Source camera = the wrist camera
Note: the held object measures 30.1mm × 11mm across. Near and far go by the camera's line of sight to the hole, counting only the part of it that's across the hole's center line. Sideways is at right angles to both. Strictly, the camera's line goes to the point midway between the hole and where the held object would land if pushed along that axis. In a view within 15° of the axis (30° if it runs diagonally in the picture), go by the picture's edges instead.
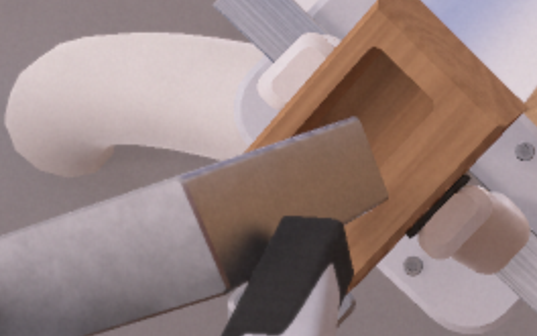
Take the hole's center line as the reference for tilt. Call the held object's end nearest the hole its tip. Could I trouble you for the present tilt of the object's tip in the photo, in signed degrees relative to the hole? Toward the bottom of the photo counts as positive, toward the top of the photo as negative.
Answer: +2.7°
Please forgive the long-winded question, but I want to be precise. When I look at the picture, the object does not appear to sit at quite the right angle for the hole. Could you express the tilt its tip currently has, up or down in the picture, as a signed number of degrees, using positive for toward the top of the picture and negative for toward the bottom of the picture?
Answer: -2.7°
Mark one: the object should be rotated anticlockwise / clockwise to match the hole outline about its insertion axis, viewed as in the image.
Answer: anticlockwise
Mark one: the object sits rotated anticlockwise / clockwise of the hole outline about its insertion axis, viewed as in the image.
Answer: clockwise
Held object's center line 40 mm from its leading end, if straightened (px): (87, 292)
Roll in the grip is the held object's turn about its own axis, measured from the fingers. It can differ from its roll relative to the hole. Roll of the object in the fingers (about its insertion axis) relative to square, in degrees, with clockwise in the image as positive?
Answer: -21.4°
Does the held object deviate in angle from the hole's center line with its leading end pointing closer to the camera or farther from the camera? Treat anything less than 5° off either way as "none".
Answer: none
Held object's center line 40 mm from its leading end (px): (70, 278)
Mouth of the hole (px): (337, 149)
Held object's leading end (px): (268, 192)
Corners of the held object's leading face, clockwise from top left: (148, 185), (358, 114), (391, 199), (183, 265)
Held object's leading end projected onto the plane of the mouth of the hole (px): (337, 154)
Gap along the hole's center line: 2.5 cm
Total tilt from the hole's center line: 2.8°
